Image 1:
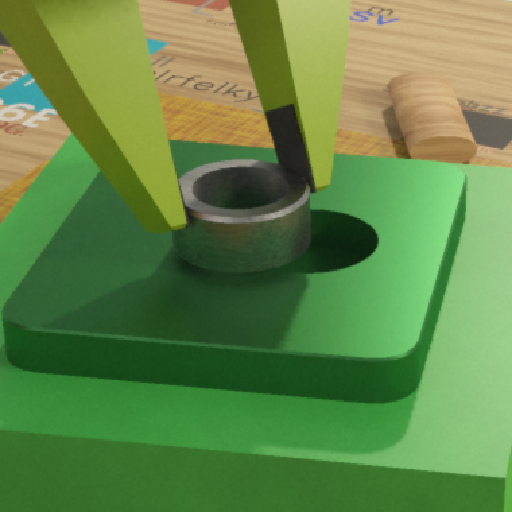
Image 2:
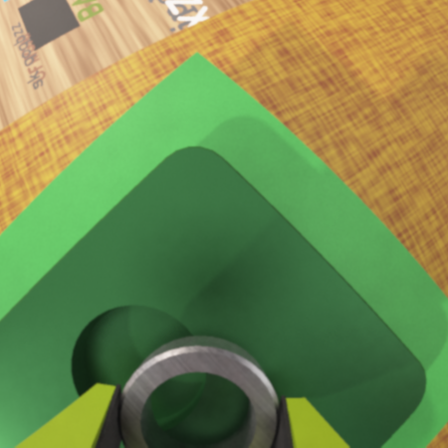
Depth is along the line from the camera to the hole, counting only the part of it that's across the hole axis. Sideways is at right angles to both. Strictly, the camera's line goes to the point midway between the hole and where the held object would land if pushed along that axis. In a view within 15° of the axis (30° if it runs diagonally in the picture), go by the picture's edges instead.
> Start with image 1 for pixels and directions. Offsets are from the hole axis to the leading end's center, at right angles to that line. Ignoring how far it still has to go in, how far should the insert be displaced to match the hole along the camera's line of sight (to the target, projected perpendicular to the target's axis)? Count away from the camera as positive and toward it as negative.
+3.0 mm
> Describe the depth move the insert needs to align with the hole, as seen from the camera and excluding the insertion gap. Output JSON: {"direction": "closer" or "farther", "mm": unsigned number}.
{"direction": "farther", "mm": 3.0}
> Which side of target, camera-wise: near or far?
Near.
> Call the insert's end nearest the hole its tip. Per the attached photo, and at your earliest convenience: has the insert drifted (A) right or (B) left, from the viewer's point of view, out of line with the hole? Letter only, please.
B
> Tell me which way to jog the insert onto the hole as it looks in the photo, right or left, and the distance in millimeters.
Right, 17.3 millimeters
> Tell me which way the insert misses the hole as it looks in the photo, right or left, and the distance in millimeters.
Left, 17.3 millimeters
